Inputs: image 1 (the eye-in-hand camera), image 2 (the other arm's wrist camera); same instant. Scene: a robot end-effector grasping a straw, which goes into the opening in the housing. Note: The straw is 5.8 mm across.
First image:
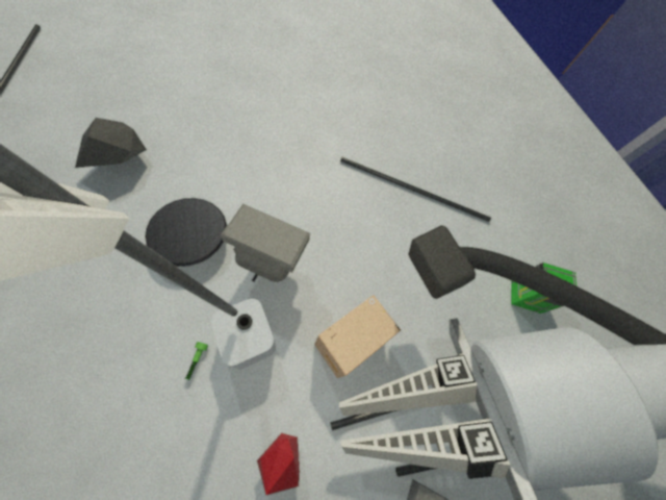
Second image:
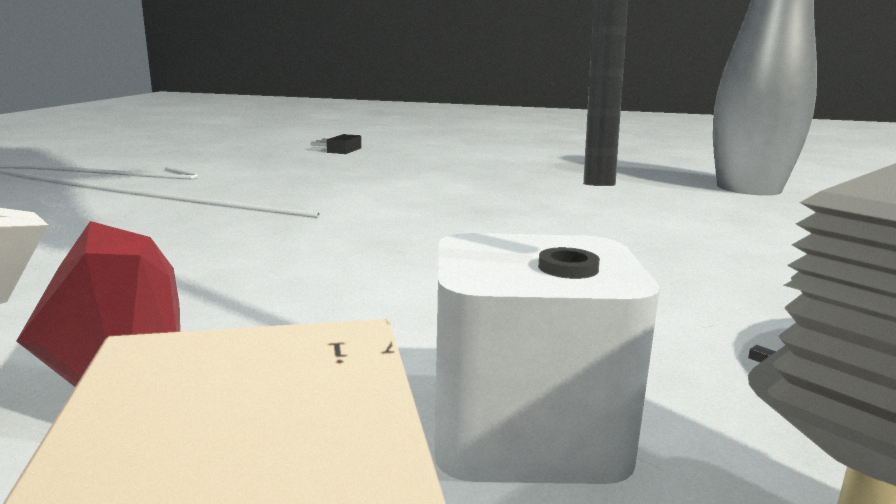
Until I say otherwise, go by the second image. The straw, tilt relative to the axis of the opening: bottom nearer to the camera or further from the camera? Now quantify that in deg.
6° nearer

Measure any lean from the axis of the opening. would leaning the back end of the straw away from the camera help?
no

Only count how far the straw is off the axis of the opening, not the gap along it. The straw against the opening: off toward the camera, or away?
away

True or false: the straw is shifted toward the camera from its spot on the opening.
False

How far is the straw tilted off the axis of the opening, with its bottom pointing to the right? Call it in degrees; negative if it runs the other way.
2

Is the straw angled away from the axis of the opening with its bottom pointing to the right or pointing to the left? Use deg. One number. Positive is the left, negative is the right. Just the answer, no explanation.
-2

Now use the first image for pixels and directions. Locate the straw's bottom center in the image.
(233, 312)

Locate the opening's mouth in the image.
(244, 321)

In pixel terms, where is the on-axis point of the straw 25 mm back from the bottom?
(221, 304)

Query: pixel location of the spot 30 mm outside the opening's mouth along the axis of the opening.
(237, 311)

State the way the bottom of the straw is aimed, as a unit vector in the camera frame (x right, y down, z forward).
[-0.01, 0.39, 0.92]

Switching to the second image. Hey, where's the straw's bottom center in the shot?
(599, 184)

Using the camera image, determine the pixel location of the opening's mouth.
(569, 256)

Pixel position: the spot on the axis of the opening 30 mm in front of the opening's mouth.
(584, 89)

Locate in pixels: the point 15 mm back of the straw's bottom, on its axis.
(604, 100)

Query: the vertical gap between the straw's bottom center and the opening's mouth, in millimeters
13

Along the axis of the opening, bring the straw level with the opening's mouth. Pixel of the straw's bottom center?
(592, 250)

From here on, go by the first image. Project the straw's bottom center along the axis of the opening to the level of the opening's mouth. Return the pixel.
(236, 316)
